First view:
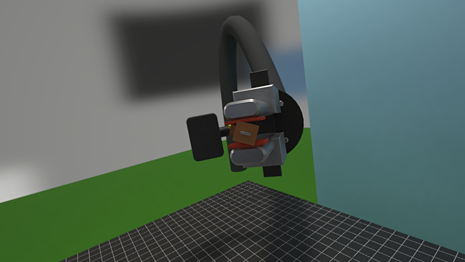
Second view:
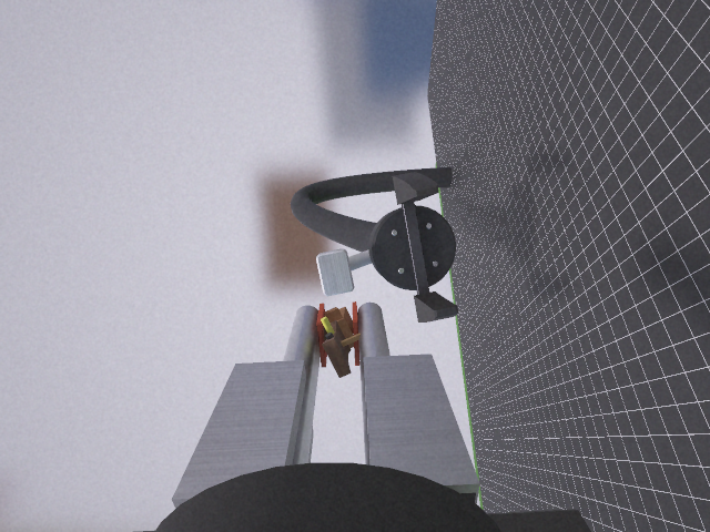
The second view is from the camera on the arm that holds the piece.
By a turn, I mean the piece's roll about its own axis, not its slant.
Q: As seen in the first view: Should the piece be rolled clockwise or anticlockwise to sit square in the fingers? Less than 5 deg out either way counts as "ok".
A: anticlockwise
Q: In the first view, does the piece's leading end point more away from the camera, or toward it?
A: toward
